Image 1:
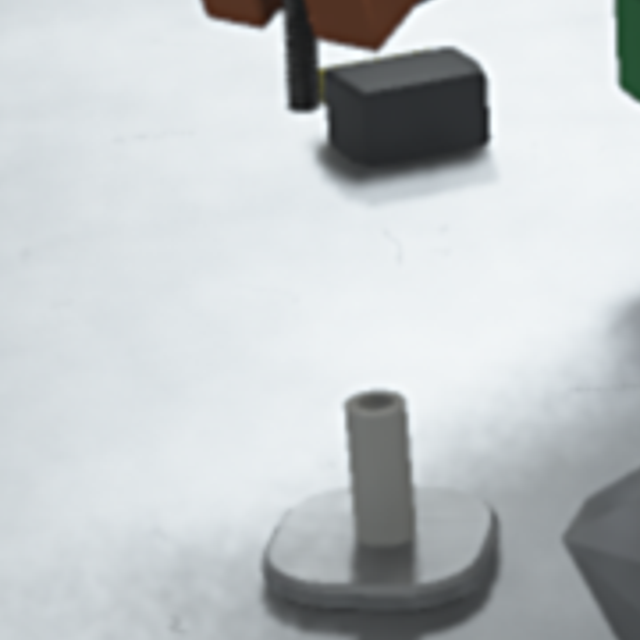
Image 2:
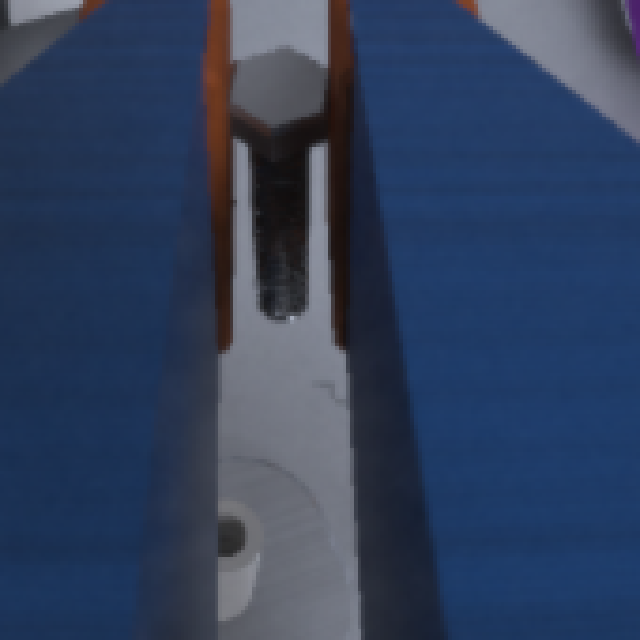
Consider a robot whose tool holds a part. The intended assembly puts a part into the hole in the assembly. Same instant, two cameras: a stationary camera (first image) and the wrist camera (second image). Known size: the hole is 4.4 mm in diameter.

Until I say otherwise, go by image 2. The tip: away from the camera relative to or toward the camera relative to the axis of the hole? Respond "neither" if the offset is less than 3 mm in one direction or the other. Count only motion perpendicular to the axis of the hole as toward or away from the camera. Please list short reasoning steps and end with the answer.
Image 2: tip at x=282, y=300, hole at x=223, y=535
Image 1: tip at x=303, y=107, hole at x=375, y=402
Let g be the gap along the axis, d the offset away from image 2's camera, and s the offset to the right in image 2
s ≈ 1.8 mm
In image 2 it looks 17.6 mm out along the axis: 0.33 g + 0.94 d - 0.02 s = 17.6
In image 1 it looks 32.9 mm out along the axis: 0.92 g - 0.29 d + 0.28 s = 32.9
Solving: g = 37.0 mm, d = 5.8 mm
=> Away

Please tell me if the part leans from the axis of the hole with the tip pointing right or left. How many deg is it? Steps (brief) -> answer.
Tip at x=282, y=300
20 mm back along its center line: x=279, y=137
If it were straight, that would be at x=308, y=150
The difference has a component of 30.0 px left
At about 16.06 px/mm, that's 30.0 / 16.06 = 1.9 mm
Its rear end leans asin(1.9 / 20) = 5° that way, so its tip points right
=> Right, 5°

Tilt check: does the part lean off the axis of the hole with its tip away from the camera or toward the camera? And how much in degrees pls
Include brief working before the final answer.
If it were straight, the part would be seen about 28° from end-on
It's seen about 30° from end-on
Its rear end leans 30 - 28 = 2° away from the camera, so its tip points toward the camera
=> Toward, 2°
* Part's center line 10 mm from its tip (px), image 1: x=300, y=22
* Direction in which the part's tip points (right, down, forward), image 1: [0.04, 0.91, 0.41]
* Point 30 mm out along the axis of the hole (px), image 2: x=240, y=406
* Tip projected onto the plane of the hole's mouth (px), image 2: x=251, y=482
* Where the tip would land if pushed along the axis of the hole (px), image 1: x=330, y=416

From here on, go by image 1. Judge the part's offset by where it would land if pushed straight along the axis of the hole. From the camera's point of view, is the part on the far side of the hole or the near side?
The near side

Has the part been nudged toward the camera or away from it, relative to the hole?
Toward it

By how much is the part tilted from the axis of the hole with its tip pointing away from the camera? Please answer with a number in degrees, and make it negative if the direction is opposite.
5

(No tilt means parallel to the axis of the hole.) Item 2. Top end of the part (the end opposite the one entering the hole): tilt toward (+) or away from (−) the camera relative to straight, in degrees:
5°
